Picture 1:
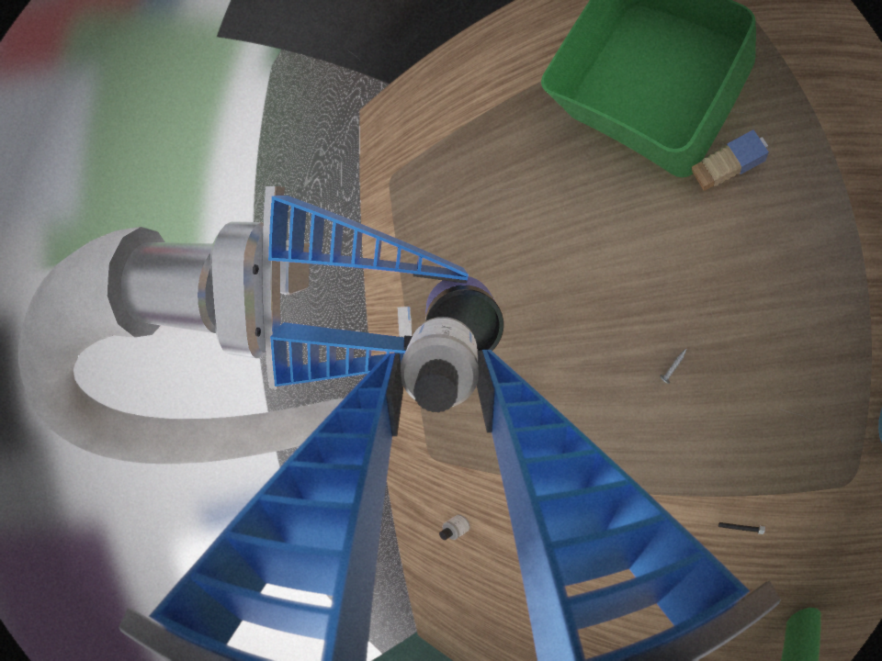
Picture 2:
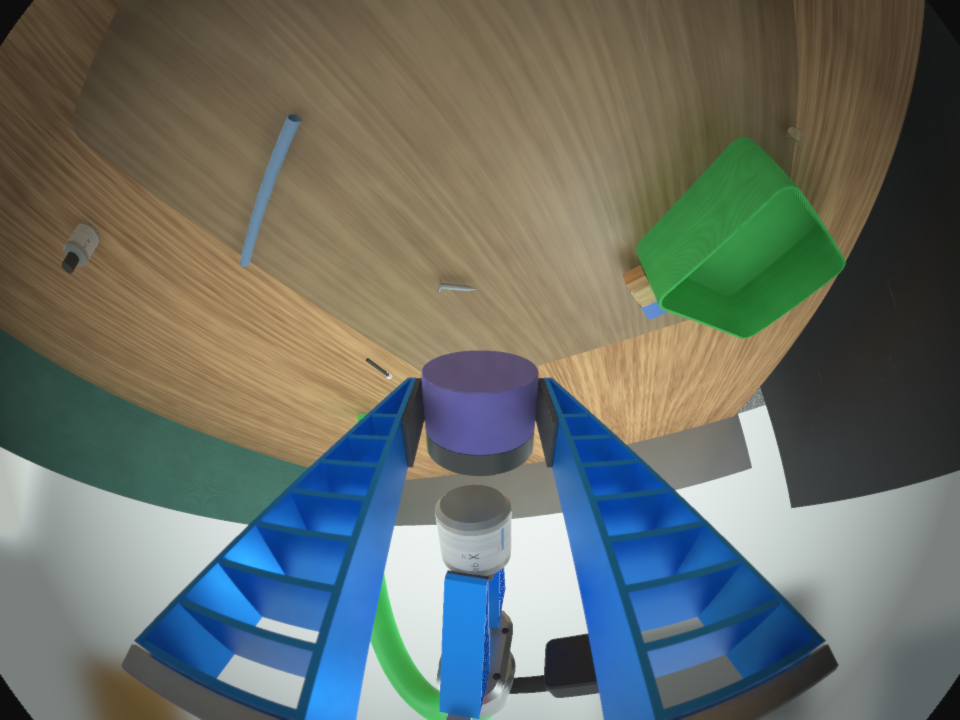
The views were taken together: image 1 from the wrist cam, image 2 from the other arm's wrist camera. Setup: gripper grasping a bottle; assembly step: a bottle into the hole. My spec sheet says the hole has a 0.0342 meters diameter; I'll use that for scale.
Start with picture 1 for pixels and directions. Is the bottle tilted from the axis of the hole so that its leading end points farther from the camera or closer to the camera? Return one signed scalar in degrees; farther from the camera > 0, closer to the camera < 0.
4
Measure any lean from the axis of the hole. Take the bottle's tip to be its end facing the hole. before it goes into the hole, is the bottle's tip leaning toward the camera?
no
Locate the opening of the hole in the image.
[464, 328]
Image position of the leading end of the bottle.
[443, 347]
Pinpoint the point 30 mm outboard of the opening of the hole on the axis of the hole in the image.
[471, 355]
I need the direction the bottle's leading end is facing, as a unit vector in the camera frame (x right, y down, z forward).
[0.08, -0.32, 0.94]
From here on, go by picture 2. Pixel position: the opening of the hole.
[480, 444]
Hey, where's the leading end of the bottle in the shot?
[472, 502]
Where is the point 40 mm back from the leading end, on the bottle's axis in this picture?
[478, 573]
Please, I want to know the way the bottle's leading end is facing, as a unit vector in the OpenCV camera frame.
[-0.05, -0.97, -0.23]
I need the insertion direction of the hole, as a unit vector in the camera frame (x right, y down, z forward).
[0.00, -0.94, -0.34]
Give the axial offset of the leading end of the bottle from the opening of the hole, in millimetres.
19.5 mm
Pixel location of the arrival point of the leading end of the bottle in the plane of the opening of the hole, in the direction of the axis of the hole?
[472, 461]
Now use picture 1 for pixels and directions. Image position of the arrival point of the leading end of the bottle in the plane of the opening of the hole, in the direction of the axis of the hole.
[442, 330]
